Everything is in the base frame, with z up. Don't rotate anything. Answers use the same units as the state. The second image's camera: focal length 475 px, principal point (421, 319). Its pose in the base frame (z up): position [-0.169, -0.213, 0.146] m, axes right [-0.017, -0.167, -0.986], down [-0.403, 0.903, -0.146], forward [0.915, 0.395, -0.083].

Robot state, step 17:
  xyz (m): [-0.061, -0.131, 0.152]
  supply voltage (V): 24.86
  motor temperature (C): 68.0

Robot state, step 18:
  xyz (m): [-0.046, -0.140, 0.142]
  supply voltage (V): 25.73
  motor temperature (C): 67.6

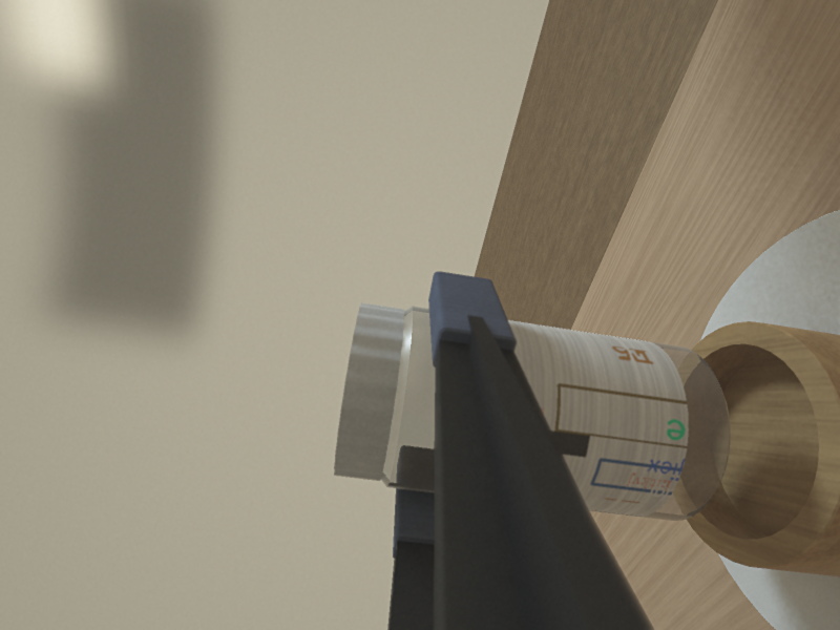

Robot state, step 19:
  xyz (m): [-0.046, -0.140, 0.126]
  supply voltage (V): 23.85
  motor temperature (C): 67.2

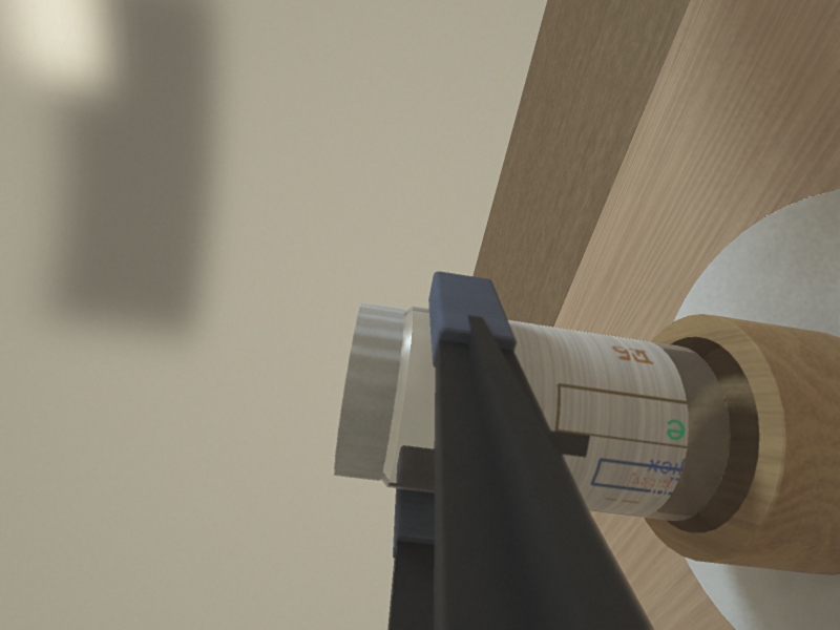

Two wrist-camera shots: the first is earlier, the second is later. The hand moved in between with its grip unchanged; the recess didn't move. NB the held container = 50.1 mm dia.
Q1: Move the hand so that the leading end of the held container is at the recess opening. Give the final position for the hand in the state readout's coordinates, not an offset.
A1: [-0.046, -0.141, 0.123]
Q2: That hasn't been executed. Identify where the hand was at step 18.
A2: [-0.046, -0.140, 0.142]
